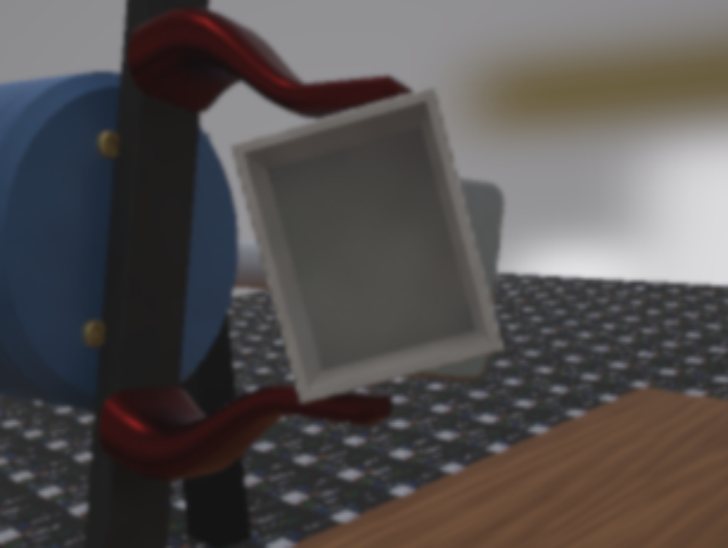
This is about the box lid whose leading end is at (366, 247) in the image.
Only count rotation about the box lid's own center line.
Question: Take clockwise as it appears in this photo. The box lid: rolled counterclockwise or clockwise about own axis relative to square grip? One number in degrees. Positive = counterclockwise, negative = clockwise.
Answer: 19

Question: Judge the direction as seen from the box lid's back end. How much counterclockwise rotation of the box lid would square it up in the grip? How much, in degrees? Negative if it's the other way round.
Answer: 19

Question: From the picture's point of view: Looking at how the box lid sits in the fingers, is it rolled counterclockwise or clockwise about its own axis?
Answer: Counterclockwise
